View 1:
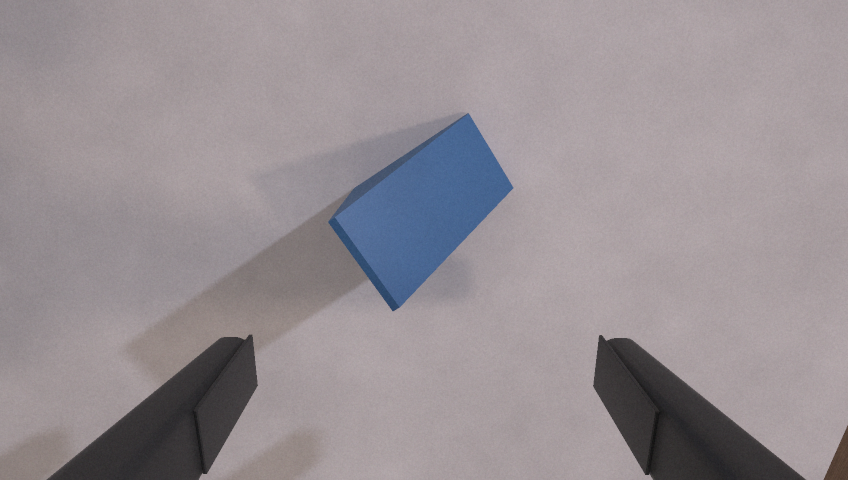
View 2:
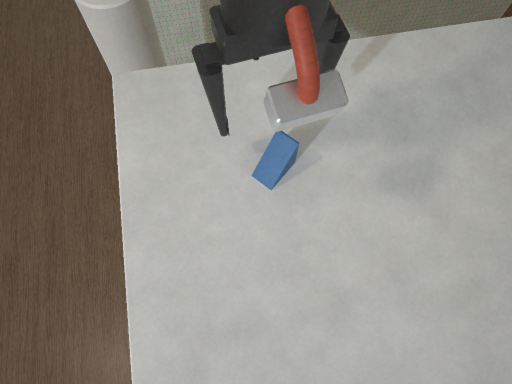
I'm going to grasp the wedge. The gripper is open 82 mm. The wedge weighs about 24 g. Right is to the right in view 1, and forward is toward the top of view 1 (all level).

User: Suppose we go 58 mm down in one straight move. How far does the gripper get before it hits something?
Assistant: About 48 mm
